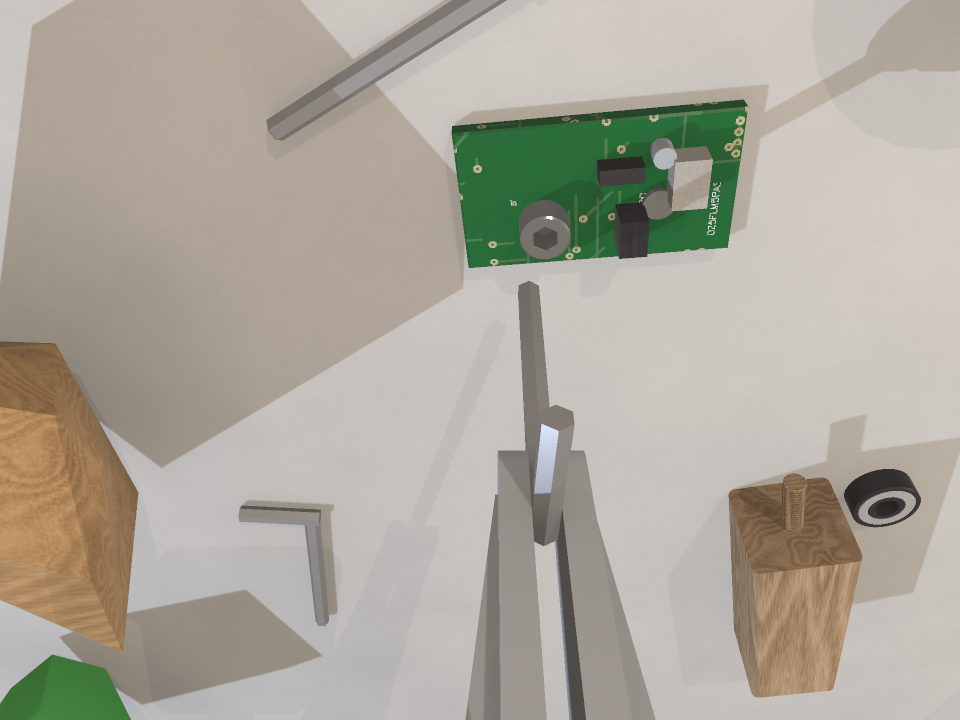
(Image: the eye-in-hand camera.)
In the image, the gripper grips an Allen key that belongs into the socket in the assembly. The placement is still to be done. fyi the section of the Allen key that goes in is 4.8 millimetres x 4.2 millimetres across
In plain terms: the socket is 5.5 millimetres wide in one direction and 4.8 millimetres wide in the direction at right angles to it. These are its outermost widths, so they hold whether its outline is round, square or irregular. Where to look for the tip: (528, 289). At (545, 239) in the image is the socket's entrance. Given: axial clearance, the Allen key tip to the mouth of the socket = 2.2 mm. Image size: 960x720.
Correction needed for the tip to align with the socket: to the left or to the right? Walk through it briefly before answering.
Tip at (528, 289), socket at (545, 239)
Gap along the axis ≈ 2.2 mm
Pushed straight in, it lands at (527, 283)
Its miss has a component of 22.0 px to the left
Scale that way ≈ 4.91 px/mm
Offset = 22.0 / 4.91 = 4.5 mm
Final answer: right
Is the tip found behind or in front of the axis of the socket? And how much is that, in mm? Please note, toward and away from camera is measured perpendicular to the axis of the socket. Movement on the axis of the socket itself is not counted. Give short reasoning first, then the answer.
Tip at (528, 289), socket at (545, 239)
Gap along the axis ≈ 2.2 mm
Pushed straight in, it lands at (527, 283)
Its miss has a component of 41.7 px away from the viewer
Scale that way ≈ 4.08 px/mm
Offset = 41.7 / 4.08 = 10.2 mm
Final answer: 10.2 mm behind
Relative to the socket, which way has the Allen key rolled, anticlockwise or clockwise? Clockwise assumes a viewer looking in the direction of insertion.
clockwise
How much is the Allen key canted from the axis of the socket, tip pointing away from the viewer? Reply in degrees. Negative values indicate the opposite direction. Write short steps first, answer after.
If it were straight, the Allen key would be seen about 36° from end-on
It's seen about 34° from end-on
Its tail end leans 36 - 34 = 2° toward the viewer, so its tip points away from the viewer
Final answer: 2
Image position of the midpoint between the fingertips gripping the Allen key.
(538, 460)
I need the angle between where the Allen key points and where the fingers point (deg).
2
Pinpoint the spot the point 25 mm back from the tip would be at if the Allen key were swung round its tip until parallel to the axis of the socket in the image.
(535, 370)
